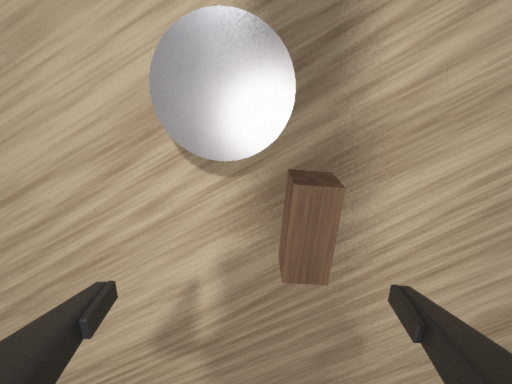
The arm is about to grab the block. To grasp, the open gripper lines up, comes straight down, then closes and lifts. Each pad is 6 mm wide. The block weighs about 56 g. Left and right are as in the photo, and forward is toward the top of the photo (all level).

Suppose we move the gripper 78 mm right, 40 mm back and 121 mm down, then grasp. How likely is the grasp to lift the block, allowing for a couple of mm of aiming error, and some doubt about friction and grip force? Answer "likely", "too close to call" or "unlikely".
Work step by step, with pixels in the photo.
Open fingertips: (305, 227) and (417, 229)
Their height above the table: 22 mm
Way in: a finger hits the block at (306, 234).
Answer: unlikely

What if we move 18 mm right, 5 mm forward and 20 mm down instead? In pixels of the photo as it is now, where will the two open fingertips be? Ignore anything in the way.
(191, 239) and (418, 242)

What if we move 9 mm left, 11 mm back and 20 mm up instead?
(53, 377) and (380, 381)

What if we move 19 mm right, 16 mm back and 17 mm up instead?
(168, 378) and (476, 382)
